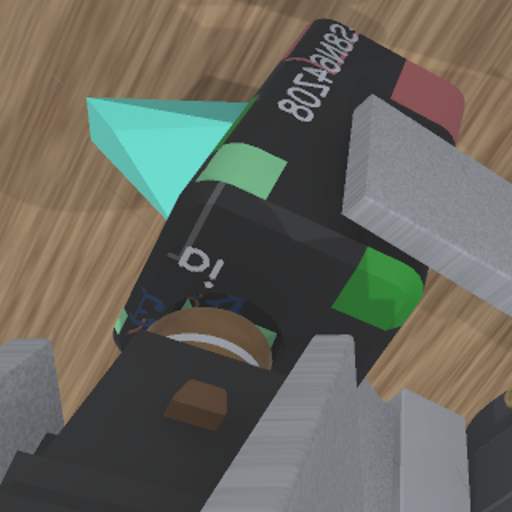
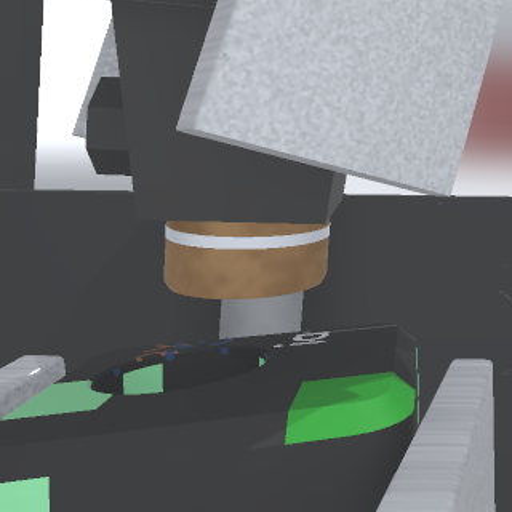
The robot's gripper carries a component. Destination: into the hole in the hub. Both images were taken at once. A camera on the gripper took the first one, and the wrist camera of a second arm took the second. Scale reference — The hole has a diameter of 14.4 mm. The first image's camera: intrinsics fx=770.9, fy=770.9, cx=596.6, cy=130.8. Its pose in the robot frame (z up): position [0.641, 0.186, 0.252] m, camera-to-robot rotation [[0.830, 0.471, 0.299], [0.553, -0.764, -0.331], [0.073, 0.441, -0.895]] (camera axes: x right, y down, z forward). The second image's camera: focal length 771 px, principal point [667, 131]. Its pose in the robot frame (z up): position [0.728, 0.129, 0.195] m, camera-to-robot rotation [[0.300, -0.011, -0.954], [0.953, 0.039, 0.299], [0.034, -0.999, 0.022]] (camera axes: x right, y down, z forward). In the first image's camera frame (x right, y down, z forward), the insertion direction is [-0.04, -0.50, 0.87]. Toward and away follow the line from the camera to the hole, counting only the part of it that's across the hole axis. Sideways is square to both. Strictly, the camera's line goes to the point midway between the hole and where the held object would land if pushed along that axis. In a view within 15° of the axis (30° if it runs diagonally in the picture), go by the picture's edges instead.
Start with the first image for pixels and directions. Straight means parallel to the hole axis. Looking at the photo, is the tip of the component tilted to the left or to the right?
To the left.
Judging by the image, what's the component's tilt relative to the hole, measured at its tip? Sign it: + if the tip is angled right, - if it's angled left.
-4°
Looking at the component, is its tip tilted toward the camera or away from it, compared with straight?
away
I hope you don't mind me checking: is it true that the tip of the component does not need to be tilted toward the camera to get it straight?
No
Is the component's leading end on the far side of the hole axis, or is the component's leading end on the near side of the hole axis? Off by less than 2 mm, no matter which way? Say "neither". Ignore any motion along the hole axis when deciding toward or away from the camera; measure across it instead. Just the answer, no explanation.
Near side
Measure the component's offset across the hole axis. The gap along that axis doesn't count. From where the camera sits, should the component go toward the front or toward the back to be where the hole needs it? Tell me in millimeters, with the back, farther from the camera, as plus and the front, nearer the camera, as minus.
+5.6 mm
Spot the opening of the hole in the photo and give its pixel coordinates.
[223, 337]
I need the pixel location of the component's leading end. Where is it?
[208, 353]
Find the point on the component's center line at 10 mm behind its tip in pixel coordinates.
[180, 421]
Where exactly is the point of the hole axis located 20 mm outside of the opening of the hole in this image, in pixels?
[150, 477]
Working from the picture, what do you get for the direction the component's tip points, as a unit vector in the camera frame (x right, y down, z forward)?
[-0.15, -0.46, 0.87]
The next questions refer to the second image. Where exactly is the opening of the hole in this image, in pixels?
[184, 367]
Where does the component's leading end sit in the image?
[248, 280]
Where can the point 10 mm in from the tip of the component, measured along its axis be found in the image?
[253, 180]
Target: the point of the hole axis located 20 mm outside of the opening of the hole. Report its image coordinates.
[177, 158]
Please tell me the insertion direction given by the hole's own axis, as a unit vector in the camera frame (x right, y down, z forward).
[0.03, 1.00, 0.01]
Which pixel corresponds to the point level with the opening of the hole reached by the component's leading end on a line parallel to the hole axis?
[250, 357]
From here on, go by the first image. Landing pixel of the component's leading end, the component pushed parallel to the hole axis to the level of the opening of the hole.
[232, 306]
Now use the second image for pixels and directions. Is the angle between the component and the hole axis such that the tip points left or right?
Left
